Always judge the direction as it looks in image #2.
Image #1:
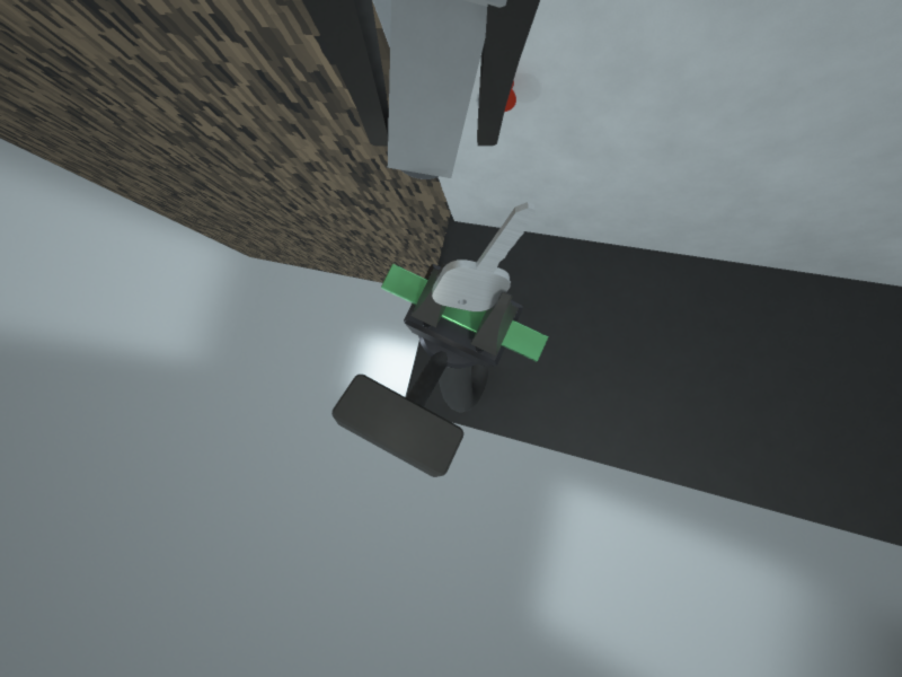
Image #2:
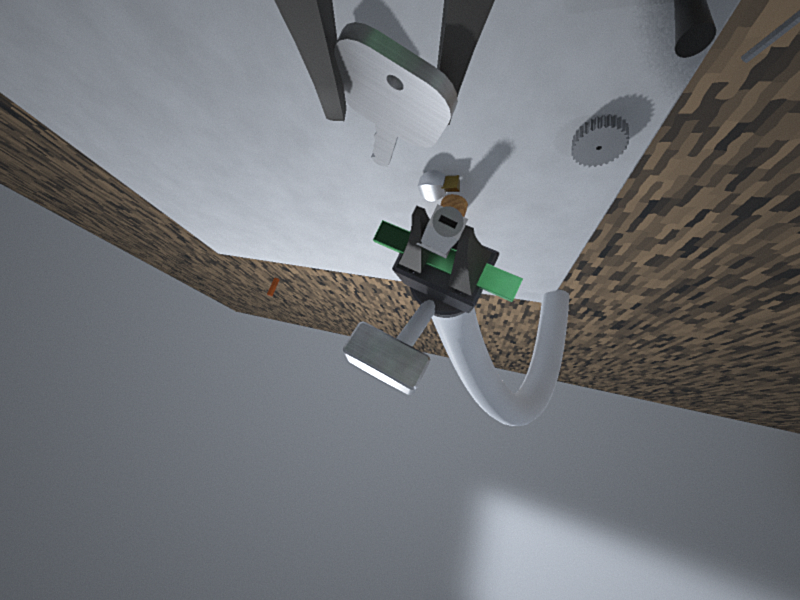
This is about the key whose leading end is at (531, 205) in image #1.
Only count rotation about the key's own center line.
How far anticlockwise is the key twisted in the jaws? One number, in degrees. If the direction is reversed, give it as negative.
-23
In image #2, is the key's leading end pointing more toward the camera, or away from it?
Away
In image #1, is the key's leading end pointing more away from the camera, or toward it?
Toward
